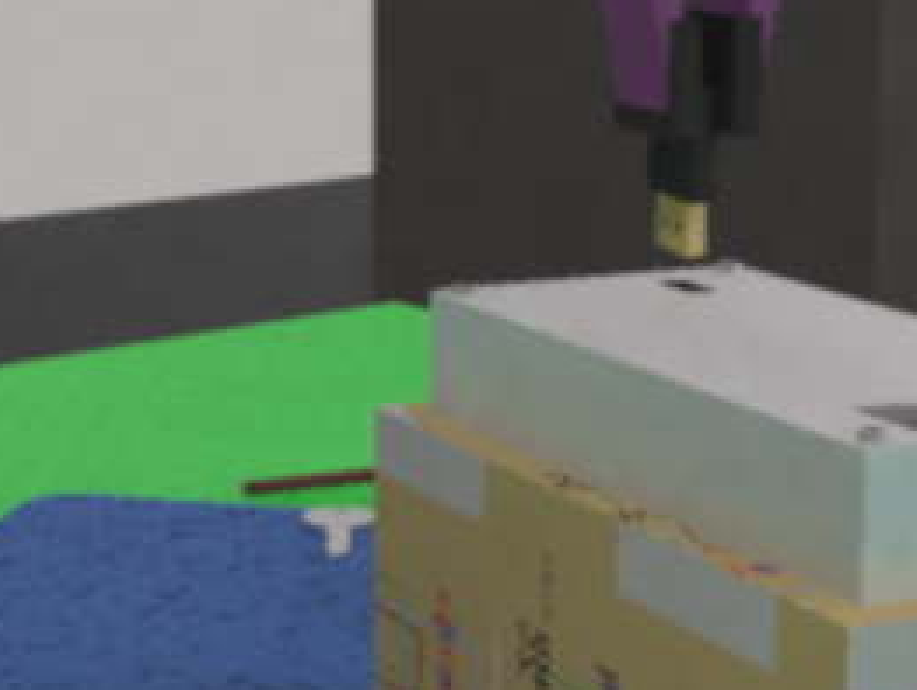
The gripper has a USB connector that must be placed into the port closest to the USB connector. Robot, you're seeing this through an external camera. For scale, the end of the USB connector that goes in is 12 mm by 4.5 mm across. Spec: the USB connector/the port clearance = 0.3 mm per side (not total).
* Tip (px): (680, 249)
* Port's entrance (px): (686, 286)
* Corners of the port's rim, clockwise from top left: (660, 282), (681, 280), (713, 290), (692, 292)
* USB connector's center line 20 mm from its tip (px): (682, 157)
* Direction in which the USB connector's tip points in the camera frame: [0.02, 0.97, 0.23]
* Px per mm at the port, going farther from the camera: 0.8
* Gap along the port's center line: 7.8 mm
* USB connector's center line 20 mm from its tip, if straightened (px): (682, 155)
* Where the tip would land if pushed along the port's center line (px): (679, 286)
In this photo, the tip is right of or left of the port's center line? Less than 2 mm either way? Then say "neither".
neither
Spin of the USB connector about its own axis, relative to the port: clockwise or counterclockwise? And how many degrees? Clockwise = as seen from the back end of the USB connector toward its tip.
Hard to tell from this view: probably between 19.0 degrees clockwise and 10.0 degrees counterclockwise. I'd look again from closer, or from another side.
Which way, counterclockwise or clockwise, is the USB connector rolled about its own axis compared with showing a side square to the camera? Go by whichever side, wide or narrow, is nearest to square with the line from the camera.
Counterclockwise
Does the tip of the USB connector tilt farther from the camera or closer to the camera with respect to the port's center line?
Farther
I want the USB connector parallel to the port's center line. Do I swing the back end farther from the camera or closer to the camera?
Farther
